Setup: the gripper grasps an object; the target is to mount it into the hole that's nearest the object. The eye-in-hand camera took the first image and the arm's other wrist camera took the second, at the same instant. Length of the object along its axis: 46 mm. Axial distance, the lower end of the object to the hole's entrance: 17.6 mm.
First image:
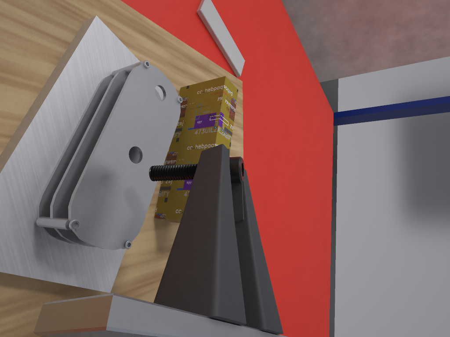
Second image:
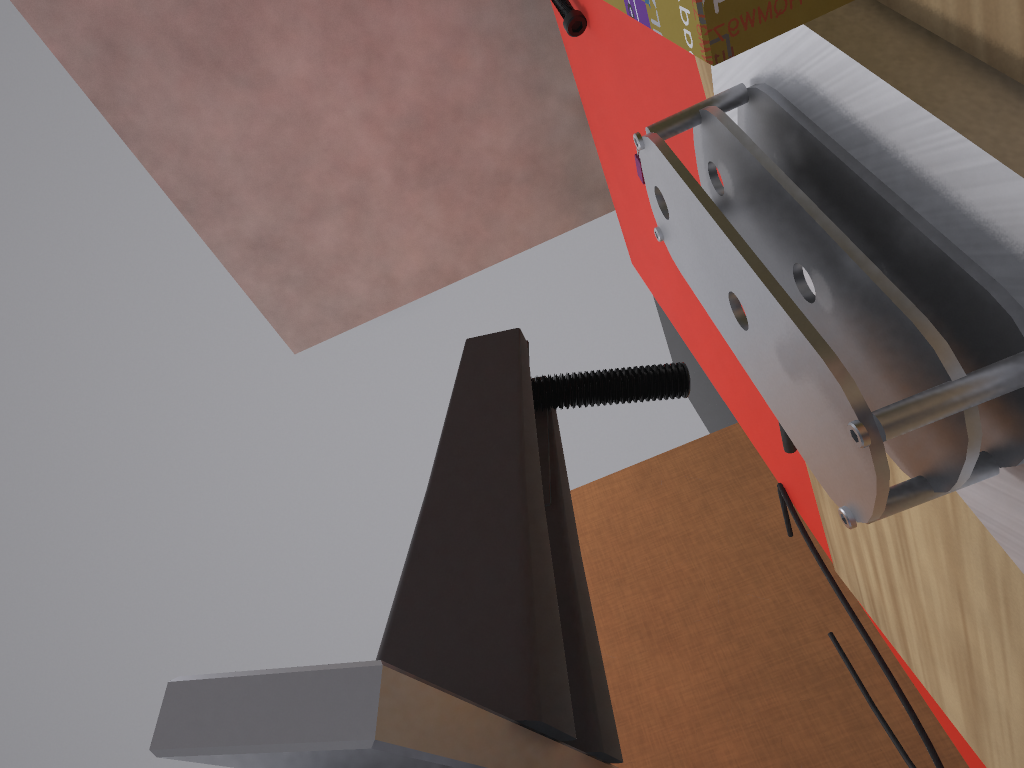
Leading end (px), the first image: (152, 173)
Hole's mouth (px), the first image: (135, 154)
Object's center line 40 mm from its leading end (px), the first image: (230, 170)
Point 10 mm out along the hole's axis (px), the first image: (148, 153)
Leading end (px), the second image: (685, 379)
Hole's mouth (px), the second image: (738, 311)
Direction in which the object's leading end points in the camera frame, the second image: [1.00, -0.09, 0.02]
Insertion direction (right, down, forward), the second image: [0.91, -0.39, -0.10]
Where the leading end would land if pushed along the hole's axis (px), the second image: (764, 346)
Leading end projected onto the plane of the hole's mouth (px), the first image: (128, 174)

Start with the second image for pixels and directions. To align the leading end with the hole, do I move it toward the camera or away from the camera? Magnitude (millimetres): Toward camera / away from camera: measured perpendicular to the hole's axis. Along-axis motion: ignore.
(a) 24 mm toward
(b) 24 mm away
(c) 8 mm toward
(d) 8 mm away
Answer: d

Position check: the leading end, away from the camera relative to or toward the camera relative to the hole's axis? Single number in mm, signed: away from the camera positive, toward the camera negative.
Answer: -8

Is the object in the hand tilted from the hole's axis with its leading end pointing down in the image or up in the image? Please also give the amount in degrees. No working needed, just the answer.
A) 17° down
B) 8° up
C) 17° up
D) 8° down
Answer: A

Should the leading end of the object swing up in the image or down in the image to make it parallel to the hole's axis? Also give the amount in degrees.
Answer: Up, 17°

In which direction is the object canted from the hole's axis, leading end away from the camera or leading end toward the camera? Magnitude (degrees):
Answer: Away, 8°

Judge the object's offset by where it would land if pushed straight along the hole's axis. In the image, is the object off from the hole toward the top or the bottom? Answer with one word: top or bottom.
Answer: bottom

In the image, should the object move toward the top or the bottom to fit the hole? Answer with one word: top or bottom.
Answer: top
